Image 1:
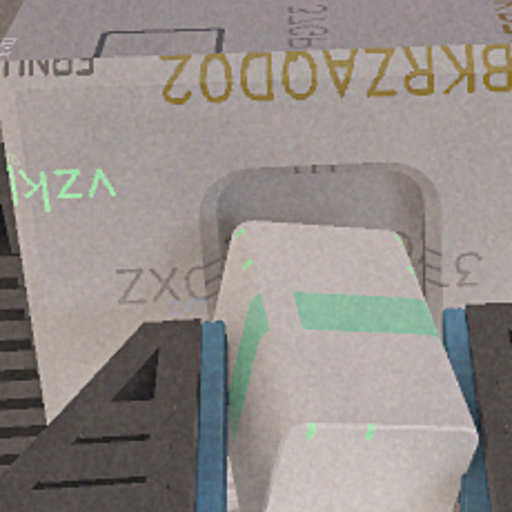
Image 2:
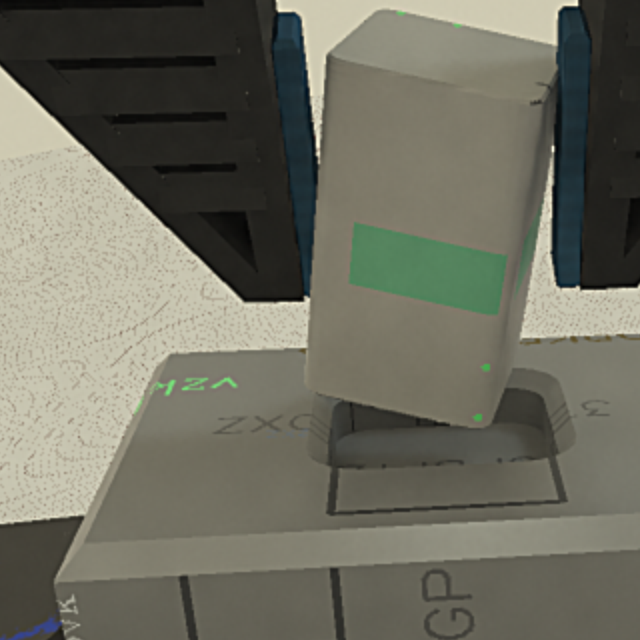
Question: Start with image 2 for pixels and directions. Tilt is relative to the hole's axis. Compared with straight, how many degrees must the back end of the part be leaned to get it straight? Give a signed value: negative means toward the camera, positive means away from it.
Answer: +9°
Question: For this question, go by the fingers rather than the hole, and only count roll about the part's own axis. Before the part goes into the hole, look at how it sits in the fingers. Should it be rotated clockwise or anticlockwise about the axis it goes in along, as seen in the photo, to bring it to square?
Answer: It should be rotated anticlockwise.
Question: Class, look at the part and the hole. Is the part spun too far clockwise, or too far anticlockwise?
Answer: clockwise
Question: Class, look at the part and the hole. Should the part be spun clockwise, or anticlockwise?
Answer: anticlockwise
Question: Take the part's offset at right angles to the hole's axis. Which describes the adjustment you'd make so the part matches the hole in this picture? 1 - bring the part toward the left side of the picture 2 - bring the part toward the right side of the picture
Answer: 2
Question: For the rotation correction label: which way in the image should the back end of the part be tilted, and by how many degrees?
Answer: Left, 9°
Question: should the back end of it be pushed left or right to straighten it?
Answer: left
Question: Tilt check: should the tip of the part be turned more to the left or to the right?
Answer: right
